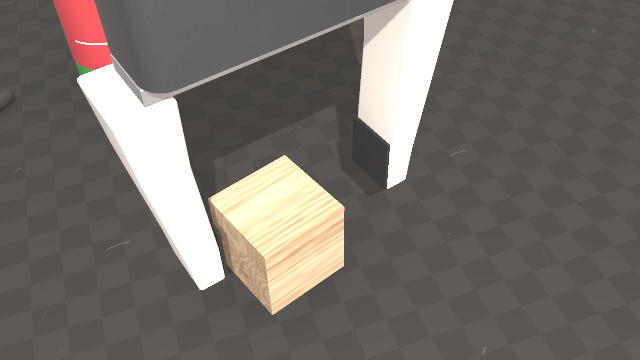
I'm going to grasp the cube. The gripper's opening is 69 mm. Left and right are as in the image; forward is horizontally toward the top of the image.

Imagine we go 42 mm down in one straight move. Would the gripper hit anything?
Yes.
